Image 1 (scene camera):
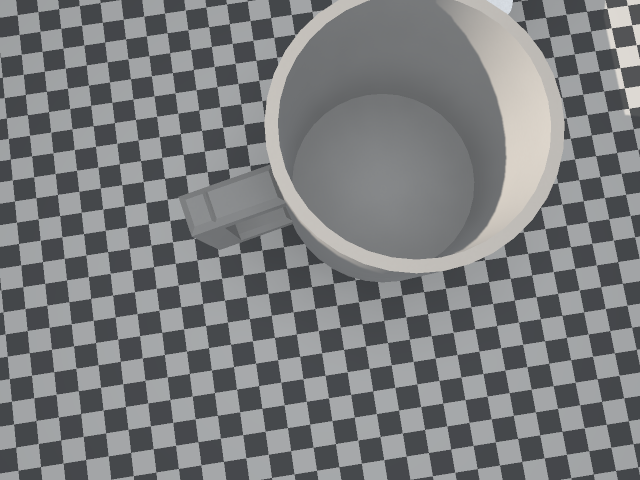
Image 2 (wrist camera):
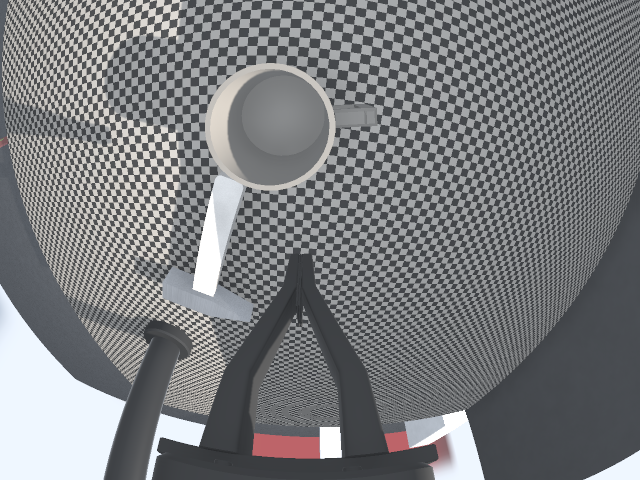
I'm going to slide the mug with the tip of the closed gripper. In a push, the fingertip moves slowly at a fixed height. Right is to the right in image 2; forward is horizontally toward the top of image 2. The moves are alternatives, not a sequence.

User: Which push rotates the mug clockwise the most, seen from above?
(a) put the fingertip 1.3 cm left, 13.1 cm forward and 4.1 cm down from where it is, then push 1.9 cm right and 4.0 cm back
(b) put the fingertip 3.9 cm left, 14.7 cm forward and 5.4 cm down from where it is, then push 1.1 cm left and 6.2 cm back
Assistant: (a)
